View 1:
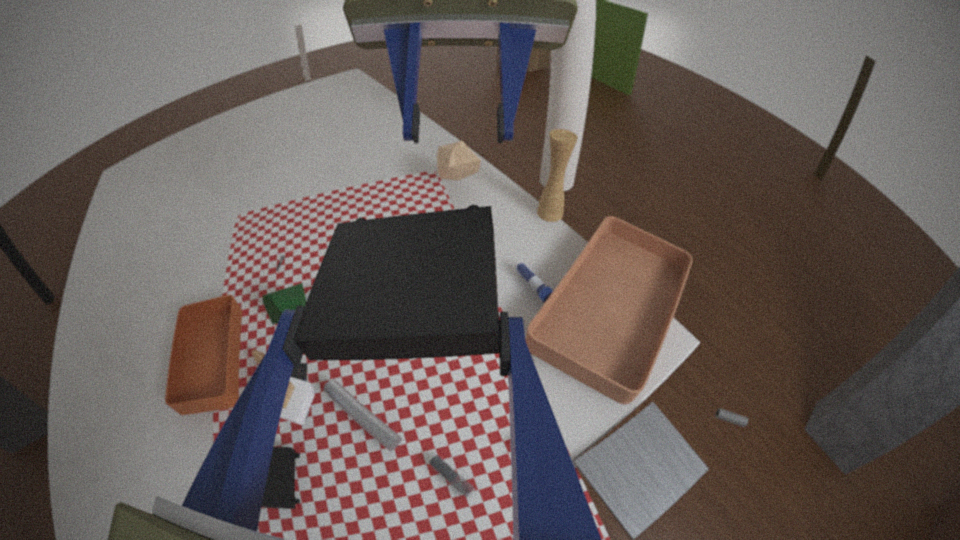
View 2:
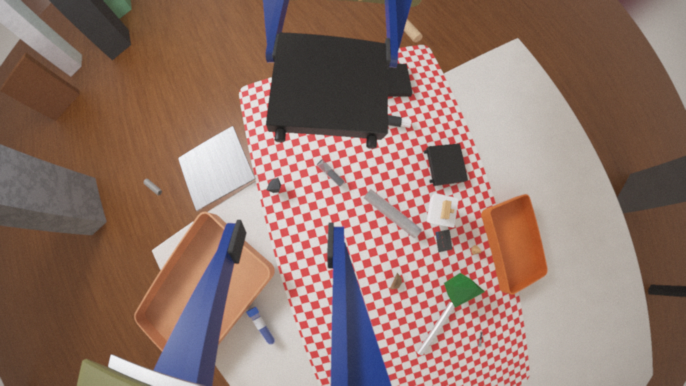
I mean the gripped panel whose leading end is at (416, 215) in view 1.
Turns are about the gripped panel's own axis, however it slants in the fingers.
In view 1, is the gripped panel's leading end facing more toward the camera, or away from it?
away
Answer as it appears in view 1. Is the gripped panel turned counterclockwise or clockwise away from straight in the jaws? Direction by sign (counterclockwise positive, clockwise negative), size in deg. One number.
7
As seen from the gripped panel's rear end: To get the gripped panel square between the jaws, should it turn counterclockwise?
no
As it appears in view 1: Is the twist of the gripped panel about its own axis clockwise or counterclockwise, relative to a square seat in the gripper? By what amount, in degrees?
counterclockwise, 7°
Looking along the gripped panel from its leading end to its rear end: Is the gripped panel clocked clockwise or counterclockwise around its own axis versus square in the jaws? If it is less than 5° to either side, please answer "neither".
clockwise
